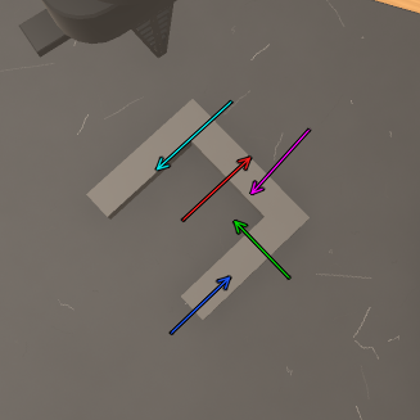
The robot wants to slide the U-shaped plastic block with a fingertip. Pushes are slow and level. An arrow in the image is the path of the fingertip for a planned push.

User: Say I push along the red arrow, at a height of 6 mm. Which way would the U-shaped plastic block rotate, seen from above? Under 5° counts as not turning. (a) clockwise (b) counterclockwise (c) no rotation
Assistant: c
